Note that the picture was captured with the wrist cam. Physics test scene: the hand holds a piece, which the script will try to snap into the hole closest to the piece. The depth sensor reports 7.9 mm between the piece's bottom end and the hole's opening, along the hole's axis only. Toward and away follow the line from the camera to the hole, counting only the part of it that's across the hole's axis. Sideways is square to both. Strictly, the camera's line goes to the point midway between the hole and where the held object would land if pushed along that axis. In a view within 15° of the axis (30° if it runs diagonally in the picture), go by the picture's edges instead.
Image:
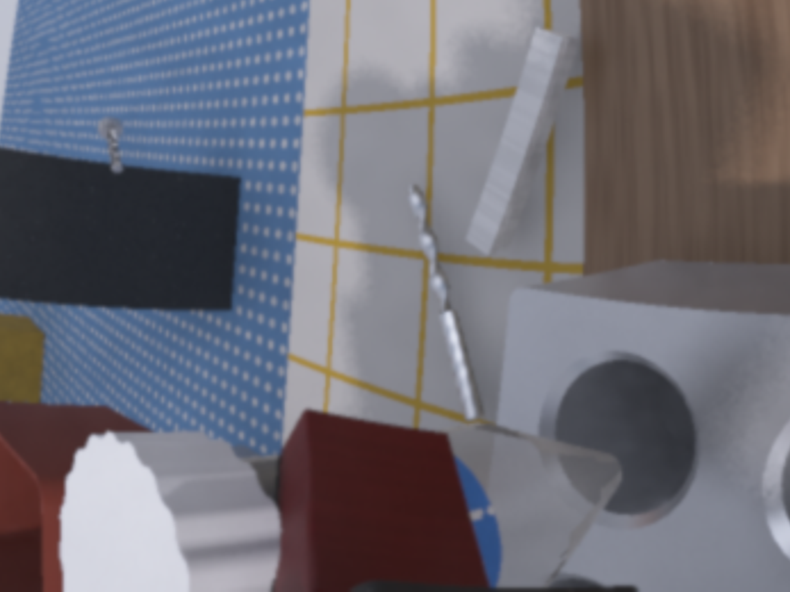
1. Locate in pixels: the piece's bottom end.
(603,472)
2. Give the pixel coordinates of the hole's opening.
(613,442)
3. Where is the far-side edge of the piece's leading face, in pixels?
(586,479)
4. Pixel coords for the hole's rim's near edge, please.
(680,410)
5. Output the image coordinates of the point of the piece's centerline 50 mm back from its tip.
(324,557)
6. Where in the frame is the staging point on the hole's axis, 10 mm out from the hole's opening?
(572,458)
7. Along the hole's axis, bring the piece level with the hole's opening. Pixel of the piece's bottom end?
(634,458)
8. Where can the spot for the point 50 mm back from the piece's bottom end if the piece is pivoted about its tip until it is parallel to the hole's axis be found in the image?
(314,564)
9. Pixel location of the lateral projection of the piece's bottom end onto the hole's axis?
(581,455)
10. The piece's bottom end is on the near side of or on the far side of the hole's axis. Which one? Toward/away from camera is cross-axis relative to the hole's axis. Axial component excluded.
Near side
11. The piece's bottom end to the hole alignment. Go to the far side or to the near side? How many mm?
Far side, 2.7 mm
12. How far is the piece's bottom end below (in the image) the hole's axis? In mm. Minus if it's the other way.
4.2
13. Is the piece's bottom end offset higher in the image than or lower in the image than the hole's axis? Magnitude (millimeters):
Lower, 4.2 mm
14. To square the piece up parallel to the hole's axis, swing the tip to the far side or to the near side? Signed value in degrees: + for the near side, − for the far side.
3
